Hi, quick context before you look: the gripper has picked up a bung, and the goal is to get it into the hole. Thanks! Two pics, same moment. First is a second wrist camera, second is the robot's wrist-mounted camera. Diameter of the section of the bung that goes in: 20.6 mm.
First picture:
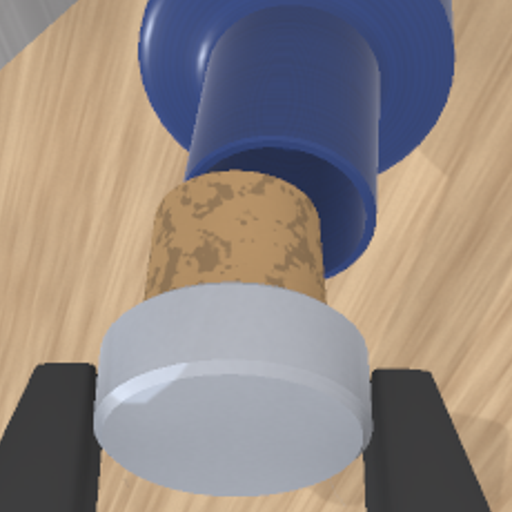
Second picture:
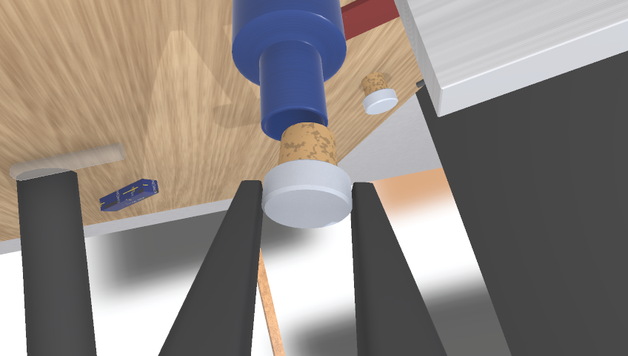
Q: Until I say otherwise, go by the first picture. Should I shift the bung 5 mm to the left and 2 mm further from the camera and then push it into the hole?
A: No. That move goes the wrong way. Swing the bung's tail end 5.7° to the left and 8.8° nearer to the camera, pivoting on its leading end. Move the bung 5 mm to the right and 2 mm further from the camera. Then push it straight in.
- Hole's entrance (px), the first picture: [277, 218]
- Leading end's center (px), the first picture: [236, 226]
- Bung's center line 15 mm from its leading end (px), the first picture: [234, 333]
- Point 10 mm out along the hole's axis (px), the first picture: [270, 275]
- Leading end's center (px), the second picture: [308, 140]
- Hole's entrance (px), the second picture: [294, 126]
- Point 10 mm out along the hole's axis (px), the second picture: [296, 151]
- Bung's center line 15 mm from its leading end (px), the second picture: [307, 175]
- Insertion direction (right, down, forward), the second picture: [-0.08, -0.92, 0.39]
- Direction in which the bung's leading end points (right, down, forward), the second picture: [0.01, -0.85, 0.53]
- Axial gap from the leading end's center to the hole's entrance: 5 mm
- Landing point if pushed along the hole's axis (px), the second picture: [307, 129]
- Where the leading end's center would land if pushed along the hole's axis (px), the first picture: [240, 201]

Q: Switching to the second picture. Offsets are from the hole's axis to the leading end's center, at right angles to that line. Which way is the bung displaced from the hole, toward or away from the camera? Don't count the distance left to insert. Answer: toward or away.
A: away

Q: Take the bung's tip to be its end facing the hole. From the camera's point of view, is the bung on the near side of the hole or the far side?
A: The far side.
